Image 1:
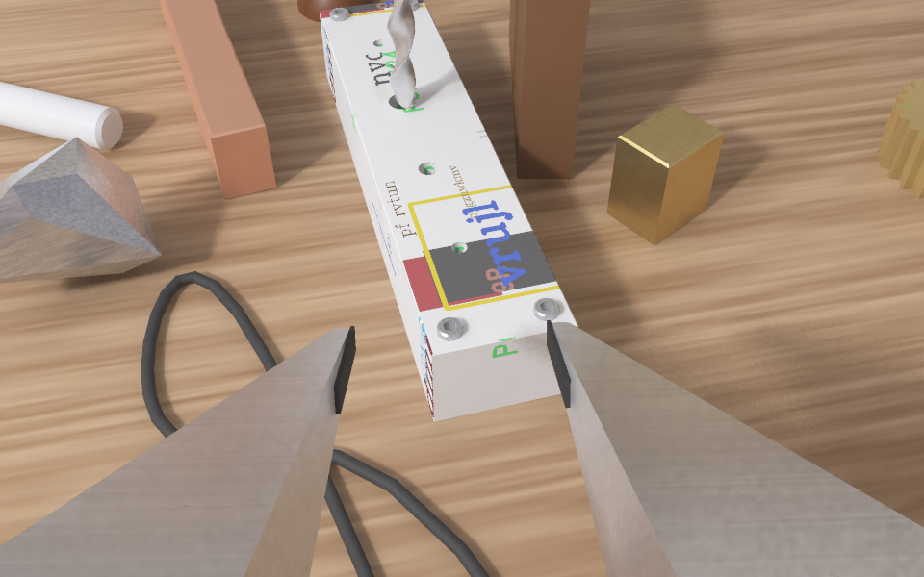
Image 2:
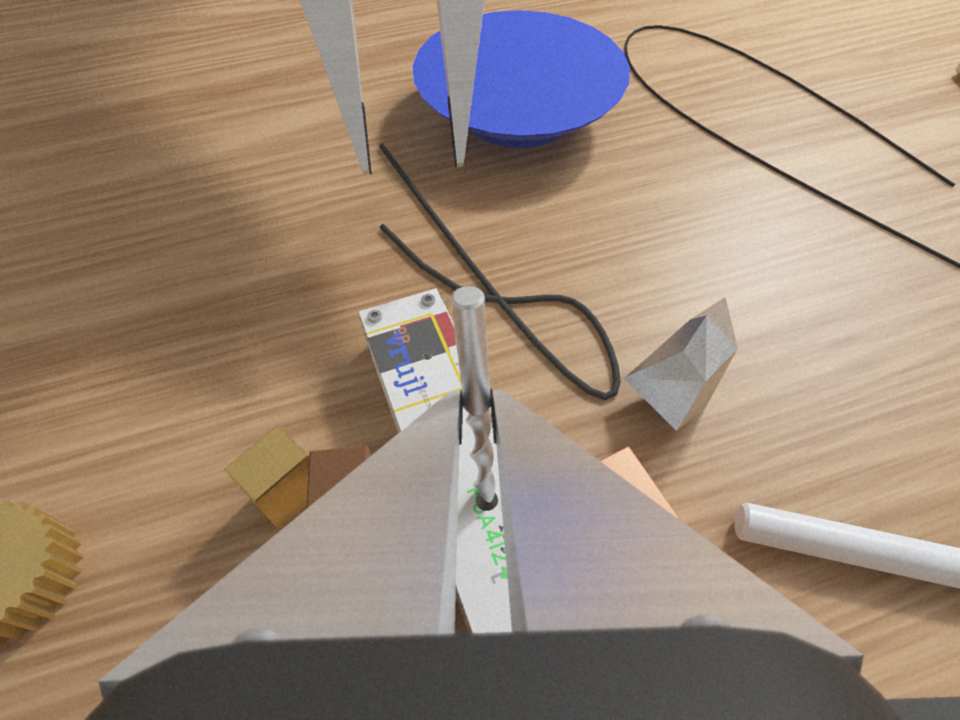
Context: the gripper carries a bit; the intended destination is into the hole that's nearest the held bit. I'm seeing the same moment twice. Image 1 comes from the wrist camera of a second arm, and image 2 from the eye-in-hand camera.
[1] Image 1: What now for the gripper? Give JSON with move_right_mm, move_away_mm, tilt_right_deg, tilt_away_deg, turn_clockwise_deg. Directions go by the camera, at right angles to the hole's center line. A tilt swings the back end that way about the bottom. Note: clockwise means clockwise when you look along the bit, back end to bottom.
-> {"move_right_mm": -0.2, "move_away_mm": 1.8, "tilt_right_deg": -1, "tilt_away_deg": 6, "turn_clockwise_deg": 0}
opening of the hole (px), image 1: (402, 101)
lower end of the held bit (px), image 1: (402, 100)
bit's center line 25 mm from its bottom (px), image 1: (401, 25)
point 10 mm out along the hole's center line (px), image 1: (400, 70)
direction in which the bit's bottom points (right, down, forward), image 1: [-0.03, 0.61, 0.79]
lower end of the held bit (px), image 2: (485, 493)
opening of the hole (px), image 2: (486, 500)
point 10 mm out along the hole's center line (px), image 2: (486, 488)
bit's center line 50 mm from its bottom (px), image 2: (477, 403)
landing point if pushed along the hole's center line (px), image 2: (485, 495)
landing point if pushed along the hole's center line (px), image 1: (403, 104)
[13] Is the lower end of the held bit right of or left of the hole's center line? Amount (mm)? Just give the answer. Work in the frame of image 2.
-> left, 0.5 mm
